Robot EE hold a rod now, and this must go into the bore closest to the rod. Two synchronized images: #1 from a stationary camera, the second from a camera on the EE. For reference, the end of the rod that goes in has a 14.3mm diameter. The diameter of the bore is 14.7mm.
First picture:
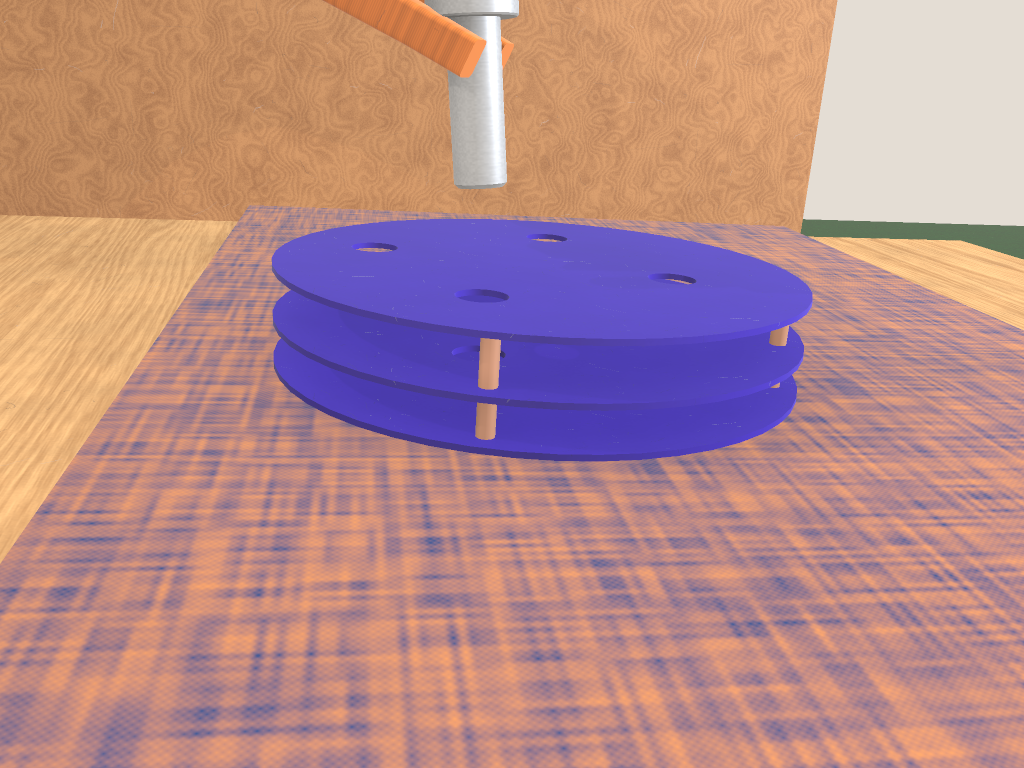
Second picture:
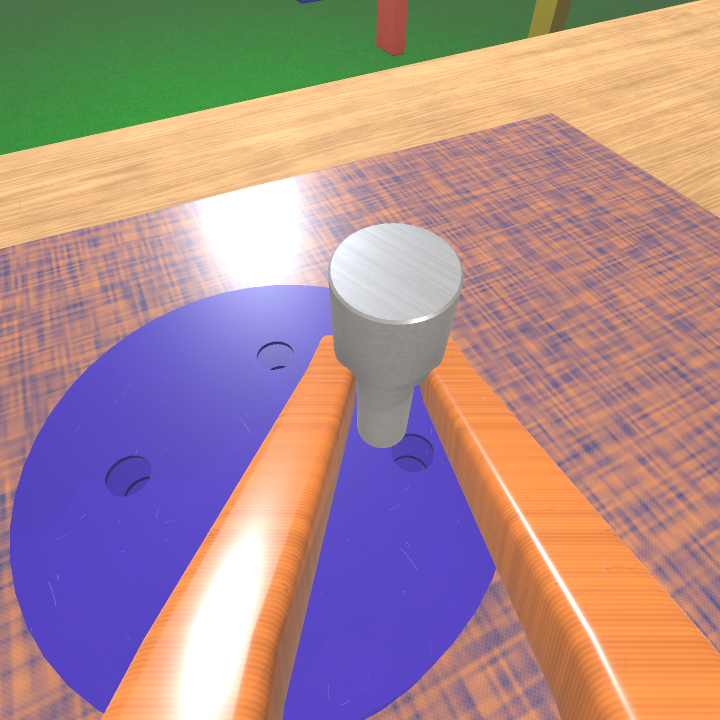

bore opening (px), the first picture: [481, 295]
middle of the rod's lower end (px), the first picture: [480, 187]
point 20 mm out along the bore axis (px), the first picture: [485, 220]
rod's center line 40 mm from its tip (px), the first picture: [473, 30]
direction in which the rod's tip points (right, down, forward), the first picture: [0.04, 0.96, 0.28]
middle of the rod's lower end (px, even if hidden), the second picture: [381, 426]
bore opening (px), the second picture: [412, 452]
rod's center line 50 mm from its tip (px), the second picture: [390, 323]
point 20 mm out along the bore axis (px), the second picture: [418, 421]
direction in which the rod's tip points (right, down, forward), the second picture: [0.00, 0.54, 0.84]
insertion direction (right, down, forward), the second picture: [-0.01, 0.63, 0.78]
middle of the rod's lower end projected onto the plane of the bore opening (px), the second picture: [378, 468]
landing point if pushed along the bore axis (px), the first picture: [475, 283]
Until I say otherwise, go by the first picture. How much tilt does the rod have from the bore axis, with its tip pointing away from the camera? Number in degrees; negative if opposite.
-3
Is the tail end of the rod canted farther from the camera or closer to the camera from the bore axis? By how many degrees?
farther, 3°
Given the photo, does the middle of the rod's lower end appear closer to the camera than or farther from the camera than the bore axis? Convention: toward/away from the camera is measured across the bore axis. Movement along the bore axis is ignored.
farther
